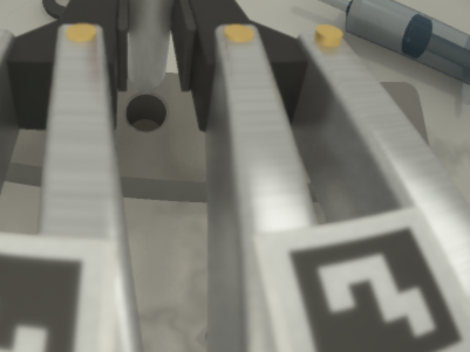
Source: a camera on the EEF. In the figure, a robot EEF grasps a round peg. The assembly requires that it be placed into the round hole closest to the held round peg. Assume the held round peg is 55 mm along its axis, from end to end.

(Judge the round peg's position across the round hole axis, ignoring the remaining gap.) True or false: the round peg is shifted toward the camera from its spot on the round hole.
False
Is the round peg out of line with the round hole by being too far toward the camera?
No
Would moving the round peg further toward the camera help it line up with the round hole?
Yes
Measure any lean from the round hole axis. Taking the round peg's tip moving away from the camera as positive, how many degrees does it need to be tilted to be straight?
7°
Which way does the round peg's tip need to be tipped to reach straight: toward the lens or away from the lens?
Away from the lens, by 7°.
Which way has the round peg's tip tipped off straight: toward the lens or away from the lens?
Toward the lens, by 7°.
